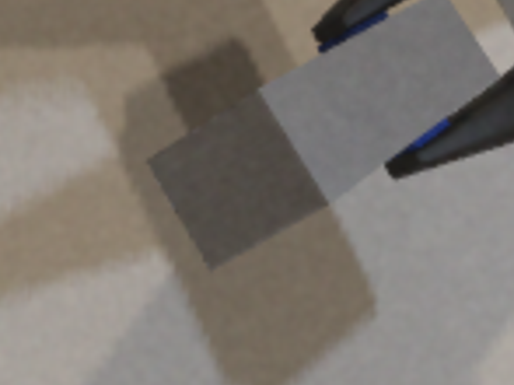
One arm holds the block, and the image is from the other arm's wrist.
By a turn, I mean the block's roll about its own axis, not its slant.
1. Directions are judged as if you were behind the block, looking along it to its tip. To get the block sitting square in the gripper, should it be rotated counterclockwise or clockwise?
counterclockwise

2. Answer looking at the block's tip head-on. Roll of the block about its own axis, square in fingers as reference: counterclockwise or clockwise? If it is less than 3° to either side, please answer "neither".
counterclockwise

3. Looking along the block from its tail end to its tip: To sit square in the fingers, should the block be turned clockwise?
no
